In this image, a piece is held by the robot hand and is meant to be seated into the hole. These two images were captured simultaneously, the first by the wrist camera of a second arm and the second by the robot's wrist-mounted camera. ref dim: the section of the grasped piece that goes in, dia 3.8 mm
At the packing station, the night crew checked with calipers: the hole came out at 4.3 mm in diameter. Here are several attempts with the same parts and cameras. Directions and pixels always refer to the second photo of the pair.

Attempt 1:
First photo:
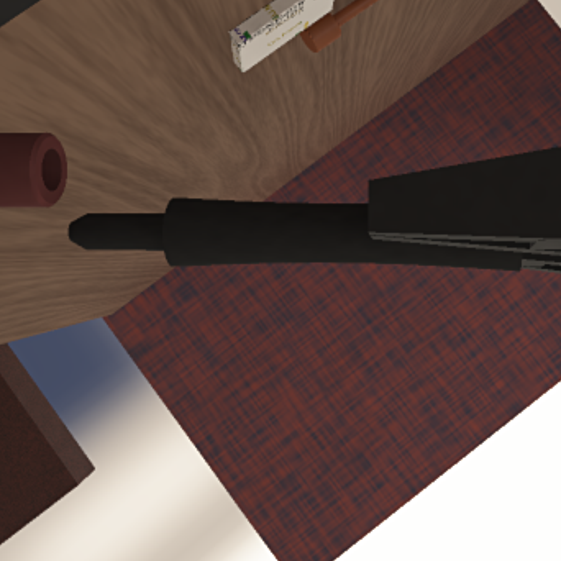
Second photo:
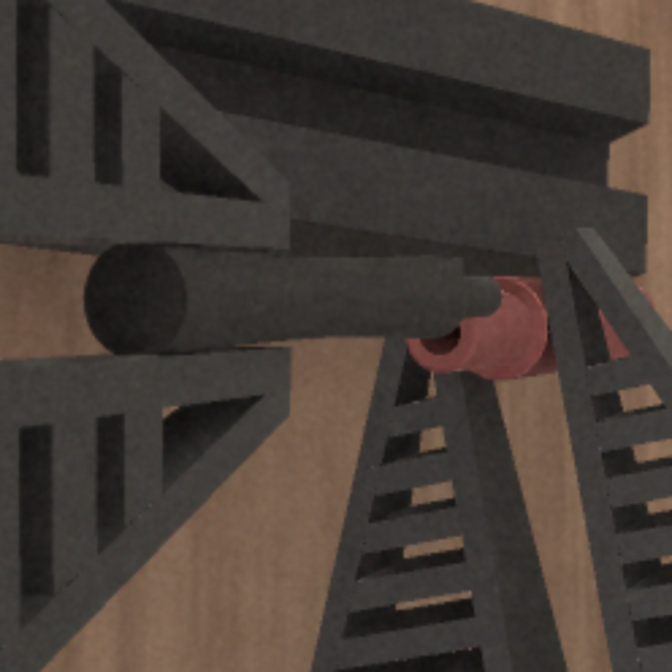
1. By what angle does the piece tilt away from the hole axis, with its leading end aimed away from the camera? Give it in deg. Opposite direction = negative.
0
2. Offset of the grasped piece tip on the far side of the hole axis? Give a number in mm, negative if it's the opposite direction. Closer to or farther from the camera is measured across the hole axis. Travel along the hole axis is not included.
-5.9
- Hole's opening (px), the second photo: (439, 332)
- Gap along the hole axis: 1.2 mm

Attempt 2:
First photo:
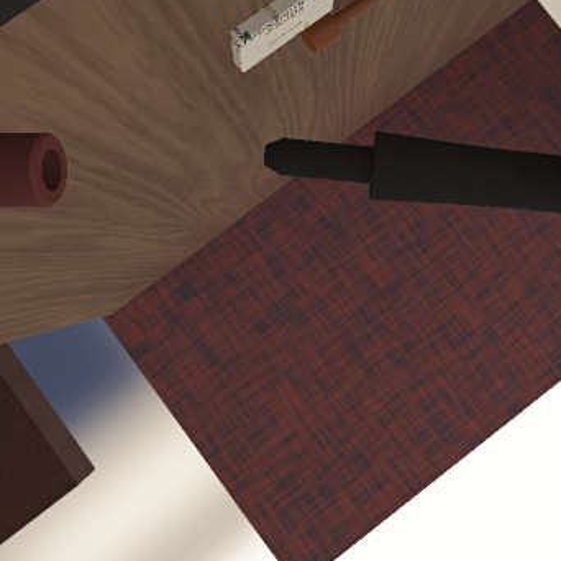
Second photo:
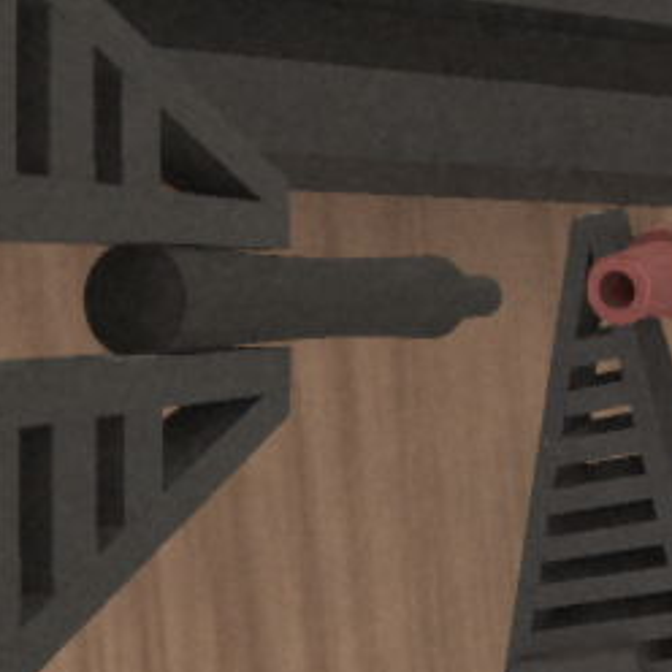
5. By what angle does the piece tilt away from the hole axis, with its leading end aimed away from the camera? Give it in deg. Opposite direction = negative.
7
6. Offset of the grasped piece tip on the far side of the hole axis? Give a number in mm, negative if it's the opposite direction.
1.1
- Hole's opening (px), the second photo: (616, 290)
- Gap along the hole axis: 21.2 mm

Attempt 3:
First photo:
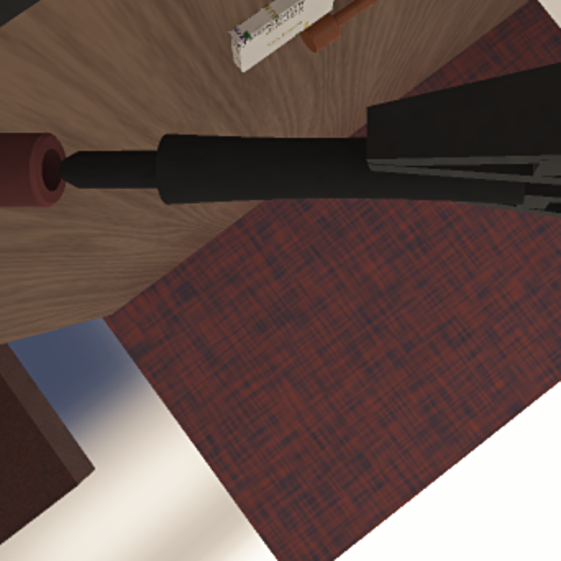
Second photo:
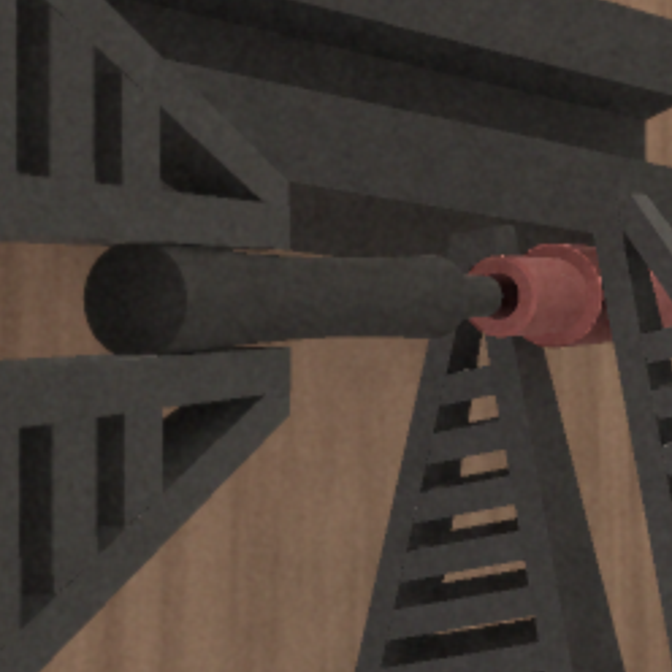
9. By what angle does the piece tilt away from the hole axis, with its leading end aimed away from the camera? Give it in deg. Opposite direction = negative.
0
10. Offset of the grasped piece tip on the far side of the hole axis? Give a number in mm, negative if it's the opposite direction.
0.0
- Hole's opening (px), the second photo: (497, 296)
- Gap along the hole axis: 1.3 mm

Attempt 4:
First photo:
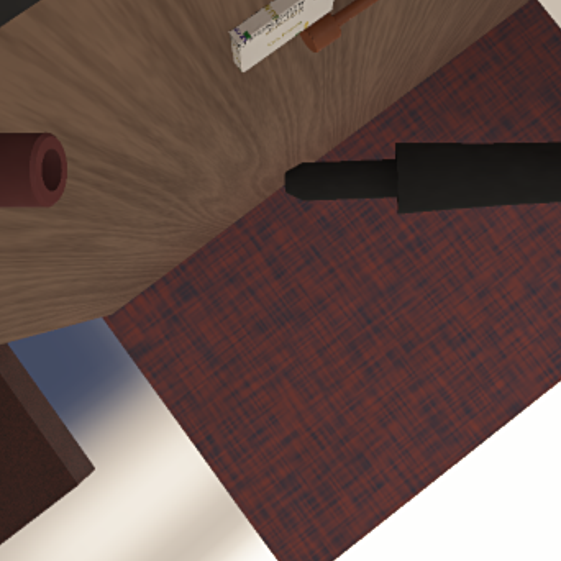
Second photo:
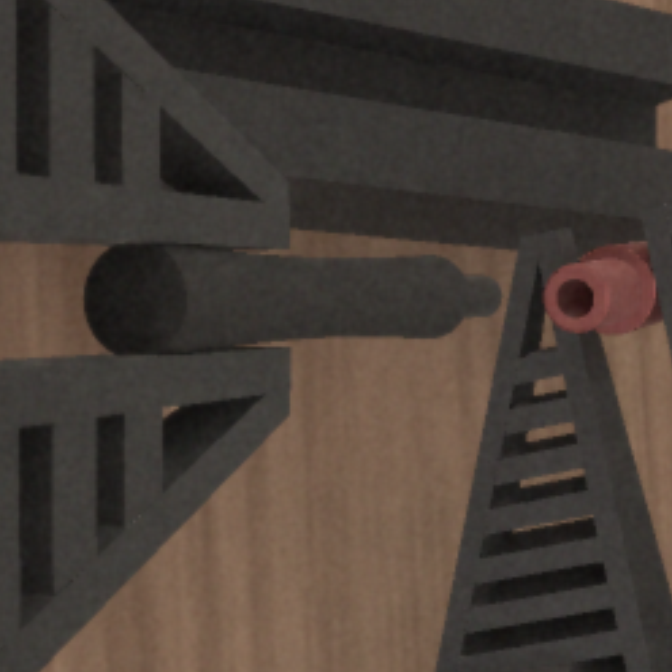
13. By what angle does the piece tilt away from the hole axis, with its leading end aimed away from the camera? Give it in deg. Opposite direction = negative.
-2
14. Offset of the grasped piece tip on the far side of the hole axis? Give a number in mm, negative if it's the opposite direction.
-1.3
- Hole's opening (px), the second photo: (575, 298)
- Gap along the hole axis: 23.6 mm
